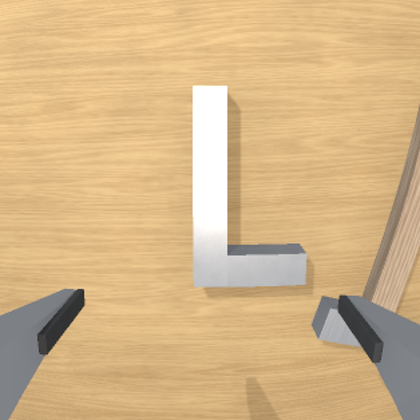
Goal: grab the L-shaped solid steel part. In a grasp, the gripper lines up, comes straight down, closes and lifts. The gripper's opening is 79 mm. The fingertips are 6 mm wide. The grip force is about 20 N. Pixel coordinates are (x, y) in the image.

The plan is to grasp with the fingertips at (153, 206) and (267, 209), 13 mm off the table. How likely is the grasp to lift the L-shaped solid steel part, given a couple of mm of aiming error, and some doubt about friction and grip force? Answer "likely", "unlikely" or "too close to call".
likely
